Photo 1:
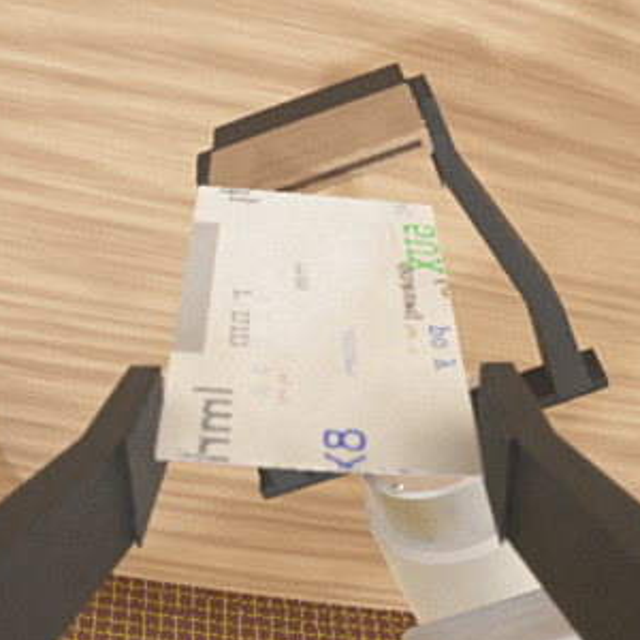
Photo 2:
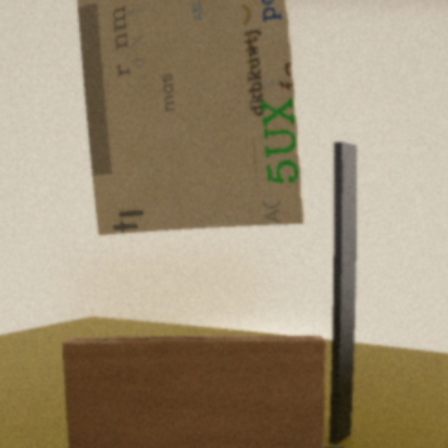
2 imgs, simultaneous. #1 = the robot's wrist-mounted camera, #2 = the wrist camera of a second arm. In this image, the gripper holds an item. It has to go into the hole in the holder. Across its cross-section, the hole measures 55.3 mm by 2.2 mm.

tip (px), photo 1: [316, 196]
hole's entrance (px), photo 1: [319, 178]
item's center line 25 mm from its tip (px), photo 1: [317, 257]
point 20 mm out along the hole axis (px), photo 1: [324, 213]
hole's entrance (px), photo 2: [193, 337]
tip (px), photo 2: [193, 228]
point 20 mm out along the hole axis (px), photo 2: [192, 250]
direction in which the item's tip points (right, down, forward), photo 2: [0.08, 0.95, 0.31]
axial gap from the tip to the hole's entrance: 25.0 mm
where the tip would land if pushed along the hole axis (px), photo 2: [195, 333]
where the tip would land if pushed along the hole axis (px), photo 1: [310, 154]
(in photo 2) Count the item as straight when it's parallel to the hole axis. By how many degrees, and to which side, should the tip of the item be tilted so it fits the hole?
4° to the left
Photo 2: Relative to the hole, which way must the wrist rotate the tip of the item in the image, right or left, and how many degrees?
Left, 4 degrees
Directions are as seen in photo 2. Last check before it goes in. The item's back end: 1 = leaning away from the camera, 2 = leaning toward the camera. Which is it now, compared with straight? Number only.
2
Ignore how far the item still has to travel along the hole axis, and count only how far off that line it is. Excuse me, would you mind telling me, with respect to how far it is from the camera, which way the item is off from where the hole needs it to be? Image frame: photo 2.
Too far from the camera
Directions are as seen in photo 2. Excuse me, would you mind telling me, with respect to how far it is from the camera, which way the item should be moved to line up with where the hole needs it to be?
Nearer the camera
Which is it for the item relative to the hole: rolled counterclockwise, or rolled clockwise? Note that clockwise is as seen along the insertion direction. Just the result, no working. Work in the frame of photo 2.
clockwise
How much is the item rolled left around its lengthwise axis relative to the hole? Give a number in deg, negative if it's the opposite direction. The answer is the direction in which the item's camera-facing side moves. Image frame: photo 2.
26
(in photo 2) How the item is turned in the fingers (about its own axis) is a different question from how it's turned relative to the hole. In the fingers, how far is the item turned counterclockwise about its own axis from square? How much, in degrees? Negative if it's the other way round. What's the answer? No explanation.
-7
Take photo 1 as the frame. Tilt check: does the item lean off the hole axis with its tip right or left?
right
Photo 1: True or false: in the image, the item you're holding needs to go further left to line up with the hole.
False
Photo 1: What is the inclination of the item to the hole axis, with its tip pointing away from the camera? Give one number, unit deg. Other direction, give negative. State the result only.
-5
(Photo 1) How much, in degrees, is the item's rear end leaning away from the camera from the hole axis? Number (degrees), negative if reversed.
5
